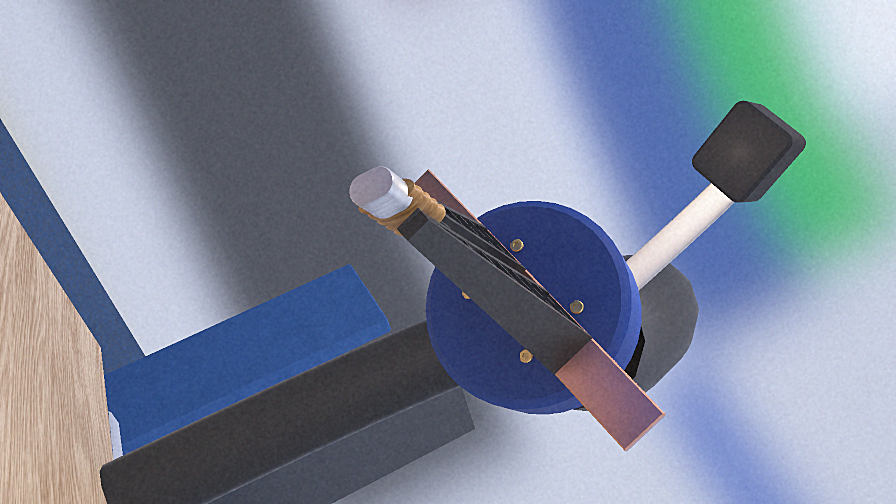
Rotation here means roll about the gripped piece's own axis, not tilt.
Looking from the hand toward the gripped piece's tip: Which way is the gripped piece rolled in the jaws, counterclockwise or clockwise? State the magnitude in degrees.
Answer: counterclockwise, 21.3 degrees
